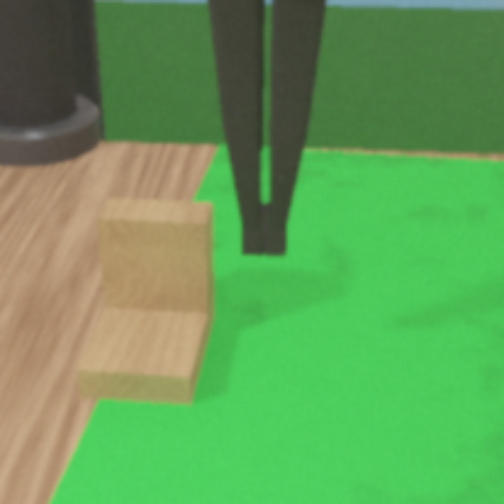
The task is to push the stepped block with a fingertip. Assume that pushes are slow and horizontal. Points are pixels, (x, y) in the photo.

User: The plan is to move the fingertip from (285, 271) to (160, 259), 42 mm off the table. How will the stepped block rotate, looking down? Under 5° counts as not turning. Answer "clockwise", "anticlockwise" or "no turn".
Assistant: no turn
